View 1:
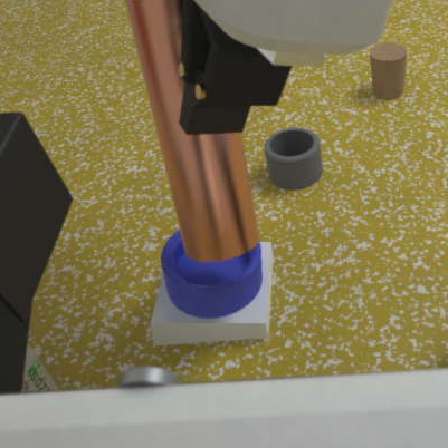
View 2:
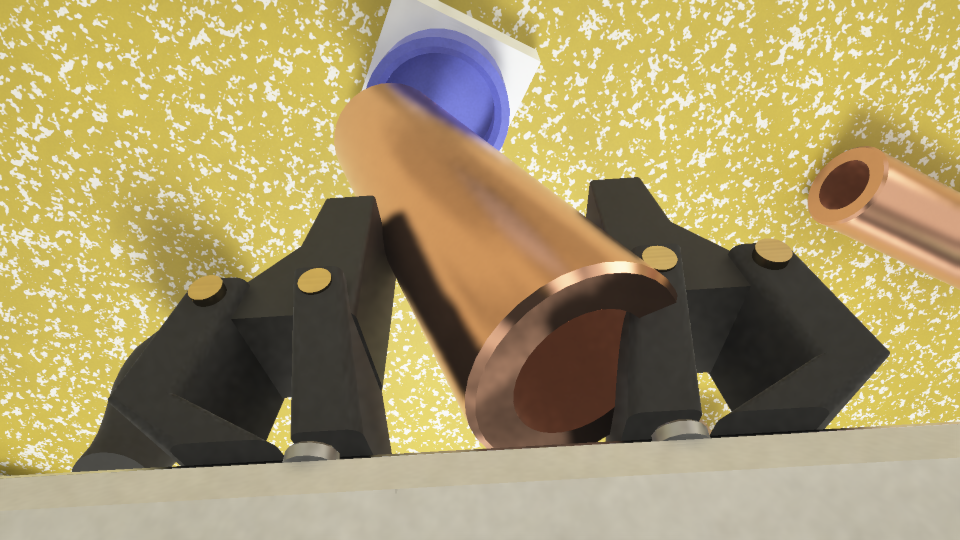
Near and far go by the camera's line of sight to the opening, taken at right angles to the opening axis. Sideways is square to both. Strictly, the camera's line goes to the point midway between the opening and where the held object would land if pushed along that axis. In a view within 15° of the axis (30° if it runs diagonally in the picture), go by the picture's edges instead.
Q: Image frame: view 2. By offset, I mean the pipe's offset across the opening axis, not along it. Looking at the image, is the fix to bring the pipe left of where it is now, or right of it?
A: The fix is to bring it right.
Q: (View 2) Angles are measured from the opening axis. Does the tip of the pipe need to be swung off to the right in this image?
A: Yes.
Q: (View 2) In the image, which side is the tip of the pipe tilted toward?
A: Left
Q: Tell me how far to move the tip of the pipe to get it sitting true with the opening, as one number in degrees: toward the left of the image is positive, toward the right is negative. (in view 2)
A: -19.6°
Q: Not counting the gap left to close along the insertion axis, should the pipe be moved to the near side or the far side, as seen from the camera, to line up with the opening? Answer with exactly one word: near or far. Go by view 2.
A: near
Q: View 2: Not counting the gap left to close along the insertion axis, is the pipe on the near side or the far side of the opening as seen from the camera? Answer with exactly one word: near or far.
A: far
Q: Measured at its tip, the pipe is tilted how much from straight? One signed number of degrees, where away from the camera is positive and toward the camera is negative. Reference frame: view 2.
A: +7.8°
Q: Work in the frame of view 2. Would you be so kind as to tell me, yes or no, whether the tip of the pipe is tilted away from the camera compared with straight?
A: Yes
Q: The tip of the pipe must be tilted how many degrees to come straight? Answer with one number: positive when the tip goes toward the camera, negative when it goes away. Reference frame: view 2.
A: +7.8°
